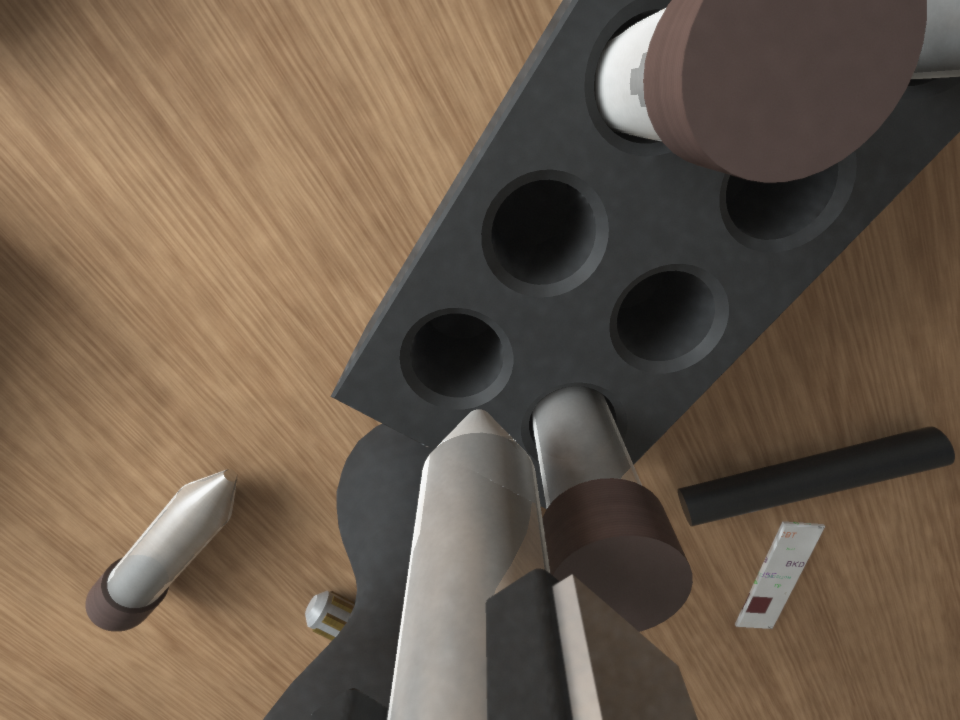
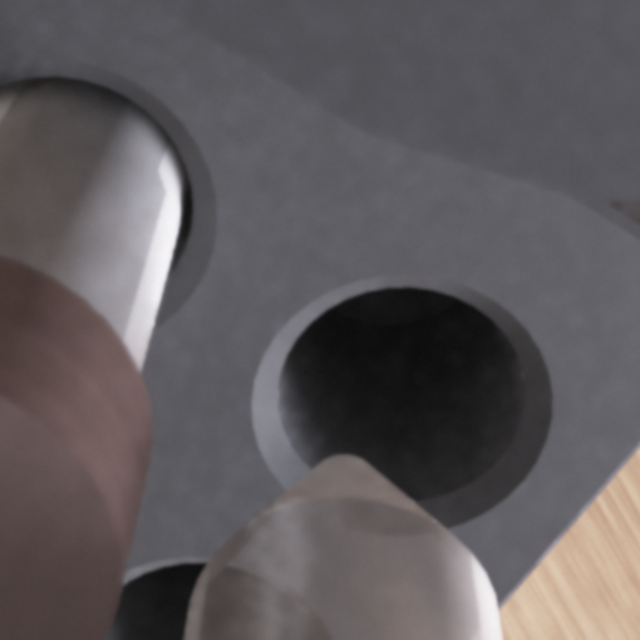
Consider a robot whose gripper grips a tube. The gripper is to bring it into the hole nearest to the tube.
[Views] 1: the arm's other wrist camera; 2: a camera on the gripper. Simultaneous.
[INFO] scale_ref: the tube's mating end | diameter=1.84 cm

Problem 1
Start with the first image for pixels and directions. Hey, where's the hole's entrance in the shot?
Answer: (456, 361)
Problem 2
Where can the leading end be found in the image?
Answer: (478, 419)
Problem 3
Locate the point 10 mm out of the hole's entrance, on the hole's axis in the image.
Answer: (454, 383)
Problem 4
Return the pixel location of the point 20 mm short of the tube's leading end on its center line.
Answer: (478, 493)
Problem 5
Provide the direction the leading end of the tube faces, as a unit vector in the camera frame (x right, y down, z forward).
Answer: [0.00, -0.48, 0.88]
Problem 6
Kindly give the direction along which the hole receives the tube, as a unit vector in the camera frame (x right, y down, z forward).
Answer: [0.00, -0.44, 0.90]
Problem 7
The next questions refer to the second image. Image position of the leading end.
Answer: (343, 483)
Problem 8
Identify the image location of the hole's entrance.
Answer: (402, 410)
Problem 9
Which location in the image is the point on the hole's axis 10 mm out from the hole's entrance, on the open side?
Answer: (407, 479)
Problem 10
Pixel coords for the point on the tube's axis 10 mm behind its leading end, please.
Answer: (343, 567)
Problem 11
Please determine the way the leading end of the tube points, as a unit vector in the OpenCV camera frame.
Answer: [0.00, -0.37, 0.93]
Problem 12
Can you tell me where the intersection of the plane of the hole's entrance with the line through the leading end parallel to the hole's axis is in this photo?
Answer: (343, 367)
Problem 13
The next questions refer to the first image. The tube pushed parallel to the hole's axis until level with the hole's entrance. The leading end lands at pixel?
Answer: (478, 377)
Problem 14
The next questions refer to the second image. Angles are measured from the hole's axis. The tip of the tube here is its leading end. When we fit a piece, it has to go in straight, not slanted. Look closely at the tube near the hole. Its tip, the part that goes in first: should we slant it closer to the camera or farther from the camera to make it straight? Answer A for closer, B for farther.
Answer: A
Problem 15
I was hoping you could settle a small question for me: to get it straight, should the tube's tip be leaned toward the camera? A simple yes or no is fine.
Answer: Yes
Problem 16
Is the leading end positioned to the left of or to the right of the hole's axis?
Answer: Left
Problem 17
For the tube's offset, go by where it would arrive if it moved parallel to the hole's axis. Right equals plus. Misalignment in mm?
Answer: -4.6 mm
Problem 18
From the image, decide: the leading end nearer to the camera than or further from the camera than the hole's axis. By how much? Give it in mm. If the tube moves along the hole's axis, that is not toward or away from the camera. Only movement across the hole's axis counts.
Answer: Nearer, 4.2 mm
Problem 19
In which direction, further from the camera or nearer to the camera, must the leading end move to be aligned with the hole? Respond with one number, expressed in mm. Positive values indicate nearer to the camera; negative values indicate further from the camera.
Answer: -4.2
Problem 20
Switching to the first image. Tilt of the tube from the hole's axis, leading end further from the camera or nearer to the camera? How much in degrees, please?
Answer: Nearer, 2°
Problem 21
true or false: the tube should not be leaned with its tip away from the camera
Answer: false
